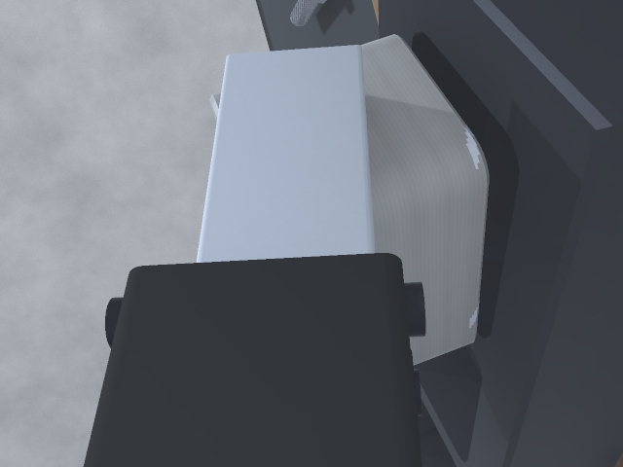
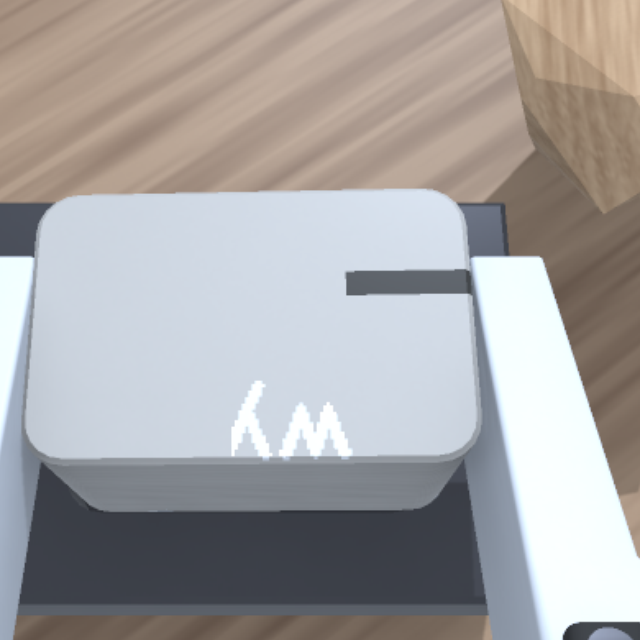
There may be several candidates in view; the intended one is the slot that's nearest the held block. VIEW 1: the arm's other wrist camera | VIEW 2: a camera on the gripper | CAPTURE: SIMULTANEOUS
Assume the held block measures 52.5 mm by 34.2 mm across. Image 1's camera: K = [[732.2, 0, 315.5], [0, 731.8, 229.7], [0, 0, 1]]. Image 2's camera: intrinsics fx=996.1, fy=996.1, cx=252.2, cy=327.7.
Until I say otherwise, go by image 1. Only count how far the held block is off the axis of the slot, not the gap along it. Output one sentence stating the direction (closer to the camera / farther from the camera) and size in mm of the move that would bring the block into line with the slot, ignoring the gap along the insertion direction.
Move it 1.8 mm farther from the camera.
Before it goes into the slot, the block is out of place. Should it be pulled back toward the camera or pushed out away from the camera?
Pushed out
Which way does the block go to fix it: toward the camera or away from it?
Away from the camera, 1.8 mm.
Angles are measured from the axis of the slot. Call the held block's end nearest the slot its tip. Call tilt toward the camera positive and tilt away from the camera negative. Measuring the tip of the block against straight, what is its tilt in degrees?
+3°
